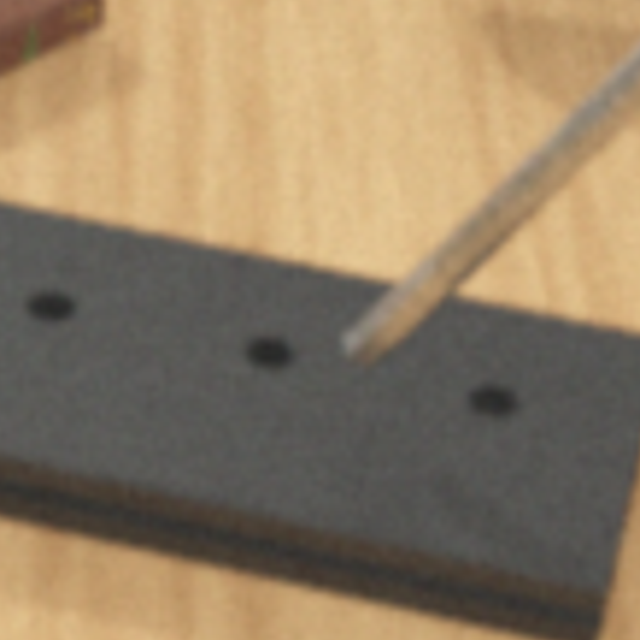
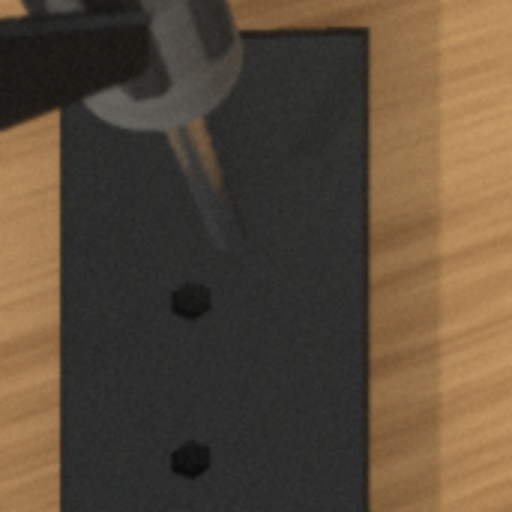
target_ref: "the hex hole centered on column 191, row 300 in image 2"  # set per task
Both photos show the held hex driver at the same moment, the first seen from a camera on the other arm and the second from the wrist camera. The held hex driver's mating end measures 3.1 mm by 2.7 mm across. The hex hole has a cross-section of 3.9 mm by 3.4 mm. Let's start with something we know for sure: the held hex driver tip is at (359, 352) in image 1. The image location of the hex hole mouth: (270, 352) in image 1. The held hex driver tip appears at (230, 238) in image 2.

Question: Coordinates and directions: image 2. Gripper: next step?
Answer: Tilt the held hex driver's tail end 31.8° down in the image, pivoting on its tip. Shift the held hex driver 0.4 cm left and 0.7 cm down in the image. Then push it straight in.
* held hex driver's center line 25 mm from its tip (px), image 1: (594, 123)
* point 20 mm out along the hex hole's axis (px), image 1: (290, 115)
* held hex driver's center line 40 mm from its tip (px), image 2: (162, 66)
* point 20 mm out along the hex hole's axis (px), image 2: (158, 355)
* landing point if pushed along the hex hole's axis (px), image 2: (236, 228)
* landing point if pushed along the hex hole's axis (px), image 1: (353, 408)
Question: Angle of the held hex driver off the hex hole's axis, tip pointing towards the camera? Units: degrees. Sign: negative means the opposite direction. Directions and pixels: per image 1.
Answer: -4.2
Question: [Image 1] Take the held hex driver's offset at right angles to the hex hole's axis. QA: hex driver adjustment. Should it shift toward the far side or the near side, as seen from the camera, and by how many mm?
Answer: Far side, 5 mm
